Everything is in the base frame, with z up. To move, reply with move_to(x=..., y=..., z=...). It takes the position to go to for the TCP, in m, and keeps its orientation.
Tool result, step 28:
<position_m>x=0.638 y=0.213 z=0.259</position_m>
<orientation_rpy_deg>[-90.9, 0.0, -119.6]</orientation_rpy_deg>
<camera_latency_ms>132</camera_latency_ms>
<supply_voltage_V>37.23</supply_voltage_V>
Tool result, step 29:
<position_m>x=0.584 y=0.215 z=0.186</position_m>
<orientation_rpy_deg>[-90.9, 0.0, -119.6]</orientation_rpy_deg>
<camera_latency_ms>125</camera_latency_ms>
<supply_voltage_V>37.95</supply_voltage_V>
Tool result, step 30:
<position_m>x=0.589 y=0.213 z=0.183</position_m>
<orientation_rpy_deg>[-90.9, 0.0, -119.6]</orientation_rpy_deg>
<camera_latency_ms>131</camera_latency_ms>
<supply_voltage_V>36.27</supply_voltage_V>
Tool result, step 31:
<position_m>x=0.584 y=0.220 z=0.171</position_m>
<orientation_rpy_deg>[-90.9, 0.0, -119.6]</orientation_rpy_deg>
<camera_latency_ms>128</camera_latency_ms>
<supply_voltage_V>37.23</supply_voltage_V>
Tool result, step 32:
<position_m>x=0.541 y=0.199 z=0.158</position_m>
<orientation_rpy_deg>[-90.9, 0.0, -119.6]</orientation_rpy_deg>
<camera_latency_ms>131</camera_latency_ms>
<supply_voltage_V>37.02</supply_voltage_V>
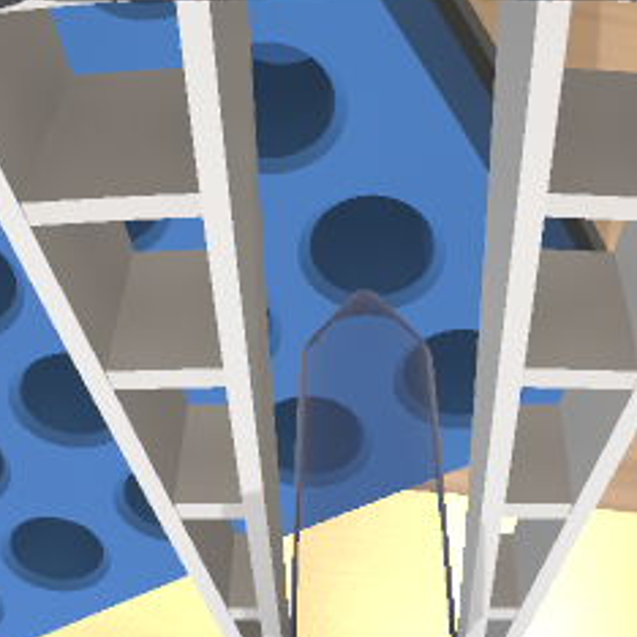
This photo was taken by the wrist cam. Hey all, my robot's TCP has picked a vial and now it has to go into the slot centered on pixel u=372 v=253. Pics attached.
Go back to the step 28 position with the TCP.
move_to(x=0.638, y=0.213, z=0.259)
